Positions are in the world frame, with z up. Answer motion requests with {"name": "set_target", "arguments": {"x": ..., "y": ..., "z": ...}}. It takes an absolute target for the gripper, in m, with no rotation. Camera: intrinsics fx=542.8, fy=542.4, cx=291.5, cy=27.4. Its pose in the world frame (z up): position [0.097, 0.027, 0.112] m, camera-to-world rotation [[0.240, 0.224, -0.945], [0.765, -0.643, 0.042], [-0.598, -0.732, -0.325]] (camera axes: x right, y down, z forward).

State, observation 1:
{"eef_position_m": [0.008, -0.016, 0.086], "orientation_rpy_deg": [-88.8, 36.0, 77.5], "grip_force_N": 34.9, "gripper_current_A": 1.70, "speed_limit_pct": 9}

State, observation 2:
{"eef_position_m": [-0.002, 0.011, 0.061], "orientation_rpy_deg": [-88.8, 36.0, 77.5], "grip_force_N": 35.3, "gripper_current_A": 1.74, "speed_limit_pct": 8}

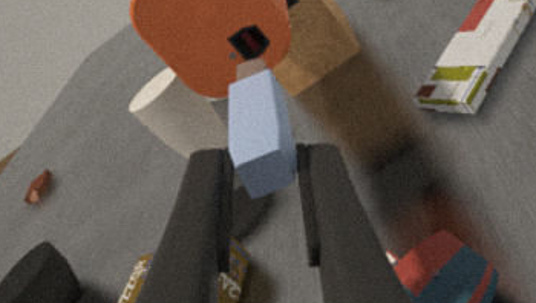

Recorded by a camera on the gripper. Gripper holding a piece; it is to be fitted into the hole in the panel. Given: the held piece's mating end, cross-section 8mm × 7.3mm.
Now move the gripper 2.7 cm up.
{"name": "set_target", "arguments": {"x": -0.002, "y": 0.011, "z": 0.088}}
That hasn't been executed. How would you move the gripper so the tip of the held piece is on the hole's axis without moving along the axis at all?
{"name": "set_target", "arguments": {"x": -0.002, "y": 0.011, "z": 0.063}}
